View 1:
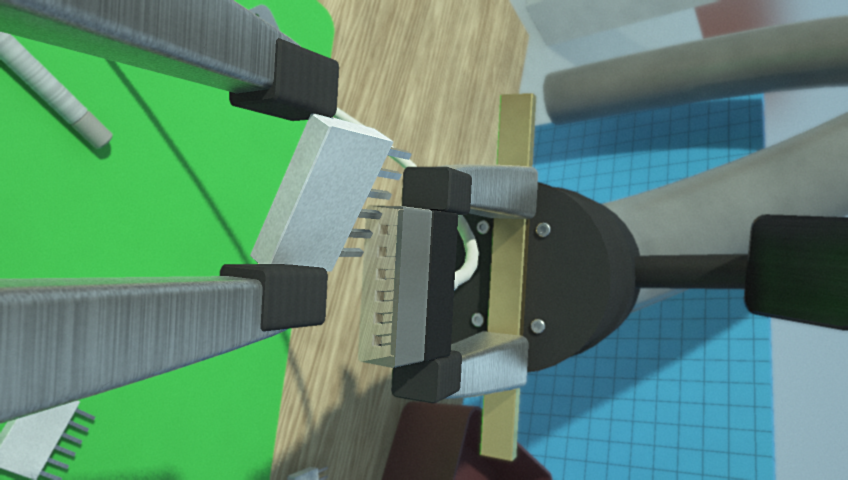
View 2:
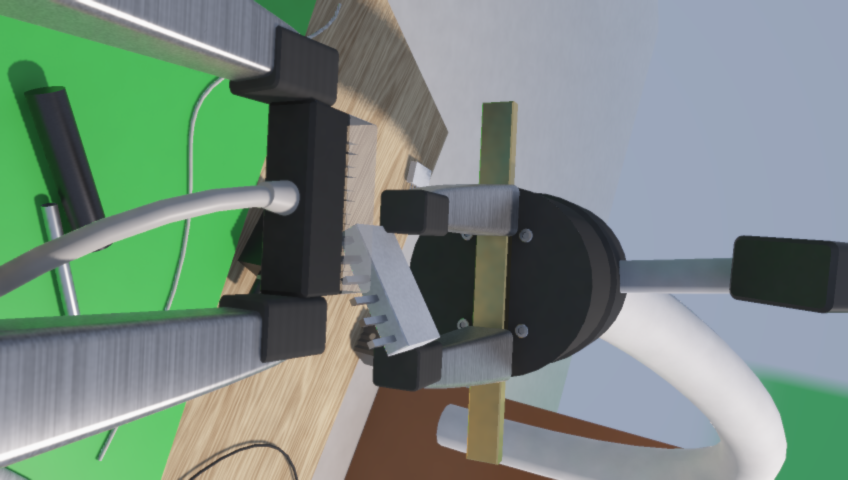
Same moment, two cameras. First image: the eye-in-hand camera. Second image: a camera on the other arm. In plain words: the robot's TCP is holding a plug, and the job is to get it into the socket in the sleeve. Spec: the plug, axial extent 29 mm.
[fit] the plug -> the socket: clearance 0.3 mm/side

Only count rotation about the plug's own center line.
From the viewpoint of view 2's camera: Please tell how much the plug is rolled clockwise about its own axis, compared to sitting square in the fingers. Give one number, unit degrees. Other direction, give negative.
-29
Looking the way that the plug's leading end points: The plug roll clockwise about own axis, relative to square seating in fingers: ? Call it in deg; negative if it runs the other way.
+29
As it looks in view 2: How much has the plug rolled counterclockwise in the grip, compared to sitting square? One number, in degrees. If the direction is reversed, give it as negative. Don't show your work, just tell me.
+29
